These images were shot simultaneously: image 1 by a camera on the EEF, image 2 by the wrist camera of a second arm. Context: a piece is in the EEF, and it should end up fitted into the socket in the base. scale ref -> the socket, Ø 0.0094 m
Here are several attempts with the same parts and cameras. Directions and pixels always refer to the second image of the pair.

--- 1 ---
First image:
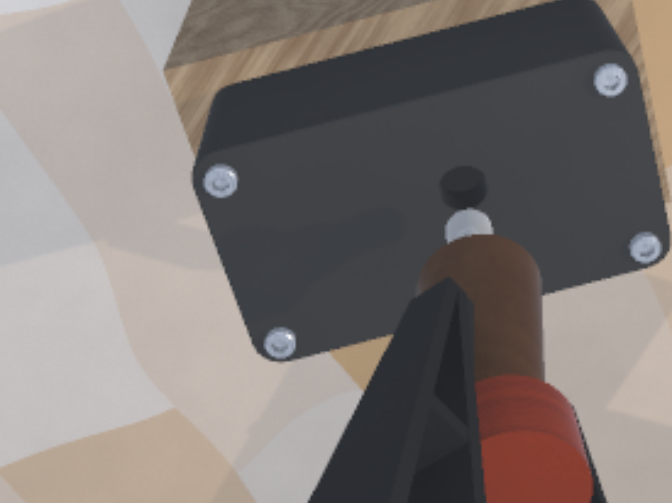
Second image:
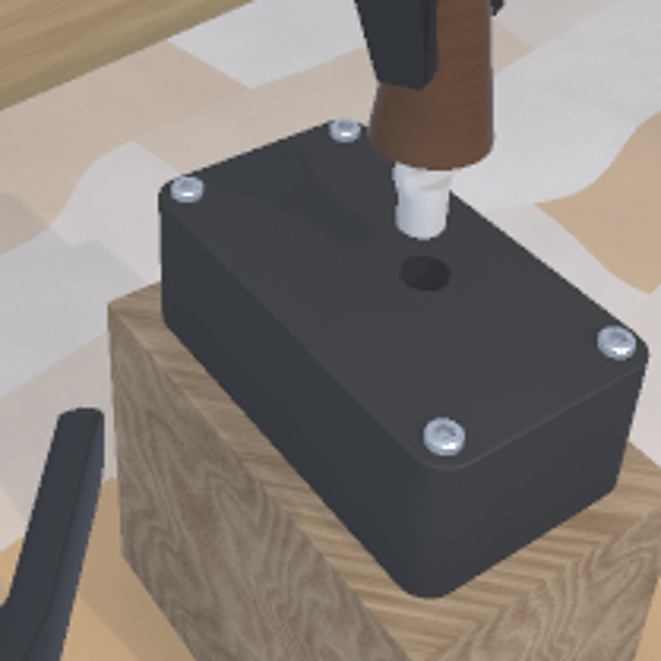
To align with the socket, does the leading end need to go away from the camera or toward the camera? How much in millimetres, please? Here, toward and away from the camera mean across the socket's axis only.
1 mm away
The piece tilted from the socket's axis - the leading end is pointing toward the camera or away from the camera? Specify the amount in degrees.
0°
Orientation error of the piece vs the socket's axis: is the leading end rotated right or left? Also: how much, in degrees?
0°

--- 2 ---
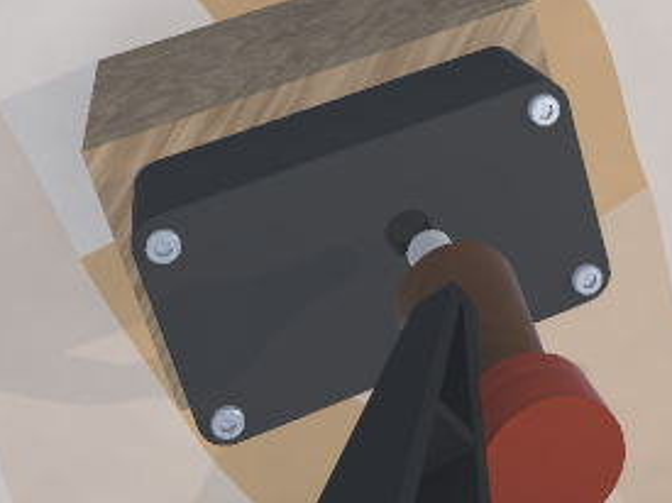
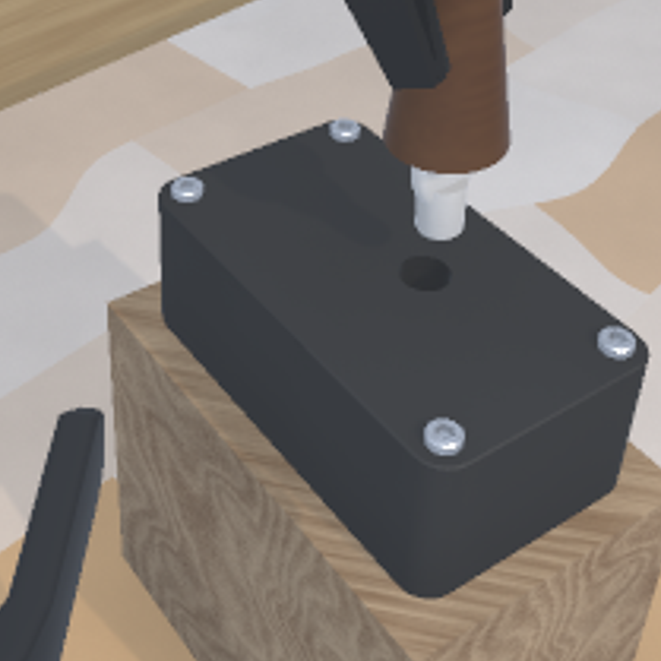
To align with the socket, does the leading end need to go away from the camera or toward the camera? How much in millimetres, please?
0 mm
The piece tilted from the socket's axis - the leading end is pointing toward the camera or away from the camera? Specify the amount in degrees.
1° away
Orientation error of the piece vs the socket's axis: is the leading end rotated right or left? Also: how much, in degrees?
2° right

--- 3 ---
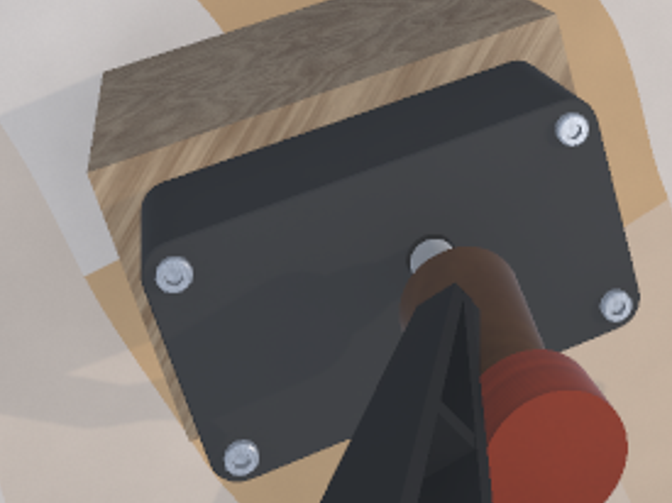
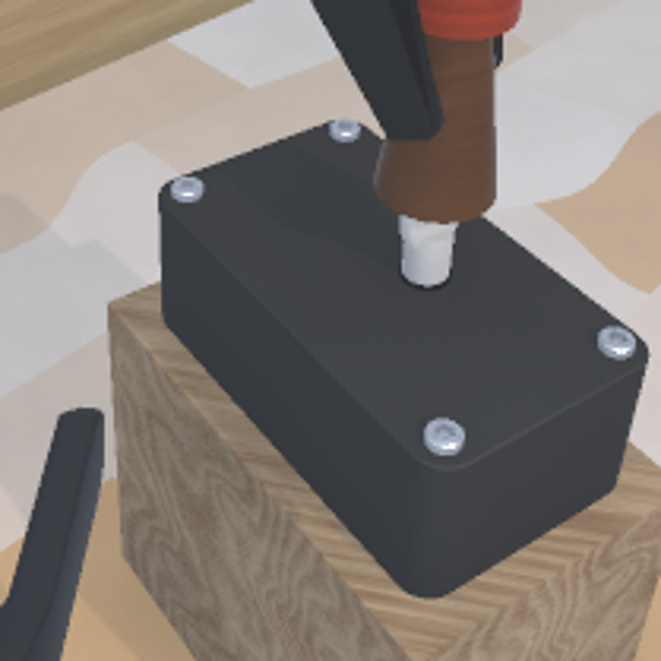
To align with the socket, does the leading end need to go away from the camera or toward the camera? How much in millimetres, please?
0 mm
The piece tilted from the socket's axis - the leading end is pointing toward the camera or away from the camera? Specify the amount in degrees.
0°
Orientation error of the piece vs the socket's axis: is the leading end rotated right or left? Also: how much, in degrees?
0°
